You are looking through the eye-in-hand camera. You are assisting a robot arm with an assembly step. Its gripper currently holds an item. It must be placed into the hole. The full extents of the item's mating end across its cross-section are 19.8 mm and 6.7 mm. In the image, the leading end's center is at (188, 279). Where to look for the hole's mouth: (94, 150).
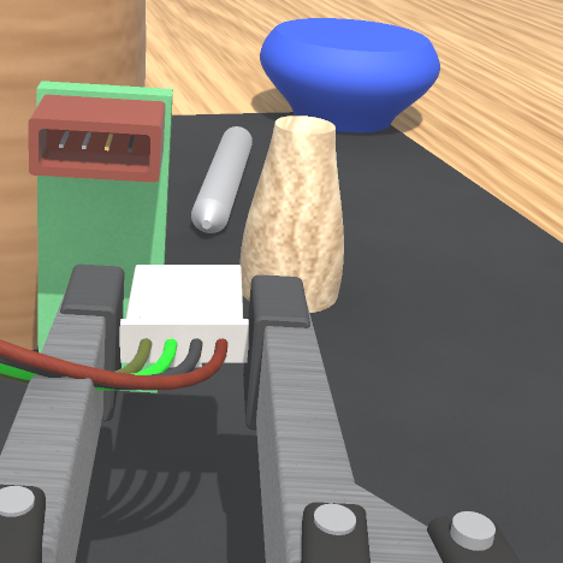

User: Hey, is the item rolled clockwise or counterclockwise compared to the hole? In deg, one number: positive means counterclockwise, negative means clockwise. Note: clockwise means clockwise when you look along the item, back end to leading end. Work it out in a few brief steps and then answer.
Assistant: Across its leading end, its midline runs from (135, 279) to (241, 279)
Matched to the hole, that would run from (135, 276) to (241, 283)
So it's rolled about 4° counterclockwise
Answer: 4
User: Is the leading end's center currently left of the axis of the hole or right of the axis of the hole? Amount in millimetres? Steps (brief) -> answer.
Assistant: Leading end at (188, 279), hole at (94, 150)
Gap along the axis ≈ 4.1 mm
Pushed straight in, it lands at (189, 270)
Its miss has a component of 114.8 px right
Scale that way ≈ 5.35 px/mm
Offset = 114.8 / 5.35 = 21.5 mm
Answer: right, 21.5 mm
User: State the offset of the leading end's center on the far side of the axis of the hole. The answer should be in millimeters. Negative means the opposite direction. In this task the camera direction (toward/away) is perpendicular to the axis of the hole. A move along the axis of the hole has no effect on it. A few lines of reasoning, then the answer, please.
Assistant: Leading end at (188, 279), hole at (94, 150)
Gap along the axis ≈ 4.1 mm
Pushed straight in, it lands at (189, 270)
Its miss has a component of 100.4 px away from the camera
Scale that way ≈ 4.93 px/mm
Offset = 100.4 / 4.93 = 20.4 mm
Answer: 20.4
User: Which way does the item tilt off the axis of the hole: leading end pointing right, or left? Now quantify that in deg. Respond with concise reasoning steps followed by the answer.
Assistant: Leading end at (188, 279)
20 mm back along its center line: (184, 333)
If it were straight, that would be at (185, 332)
The difference has a component of 0.3 px left
At about 5.9 px/mm, that's 0.3 / 5.9 = 0.1 mm
Its back end leans asin(0.1 / 20) = 0° that way
Answer: 0°
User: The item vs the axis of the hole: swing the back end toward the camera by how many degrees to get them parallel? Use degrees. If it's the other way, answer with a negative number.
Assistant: 0
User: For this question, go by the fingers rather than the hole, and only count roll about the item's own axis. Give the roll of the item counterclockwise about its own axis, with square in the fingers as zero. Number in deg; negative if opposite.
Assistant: 4
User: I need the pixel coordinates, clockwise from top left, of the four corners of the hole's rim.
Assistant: (38, 128), (150, 135), (149, 172), (38, 166)
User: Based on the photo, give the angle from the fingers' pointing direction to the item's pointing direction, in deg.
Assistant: 1°
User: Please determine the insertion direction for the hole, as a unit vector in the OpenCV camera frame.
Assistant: [0.02, -0.38, 0.93]
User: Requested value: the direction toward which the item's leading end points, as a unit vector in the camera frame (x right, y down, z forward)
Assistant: [0.02, -0.38, 0.92]
